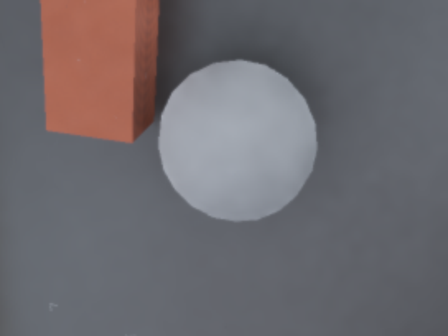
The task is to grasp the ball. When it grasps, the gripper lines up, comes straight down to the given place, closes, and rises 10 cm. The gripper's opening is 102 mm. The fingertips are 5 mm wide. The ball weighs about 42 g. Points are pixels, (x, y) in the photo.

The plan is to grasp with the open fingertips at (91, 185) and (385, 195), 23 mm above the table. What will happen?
It slips out as the fingers close.
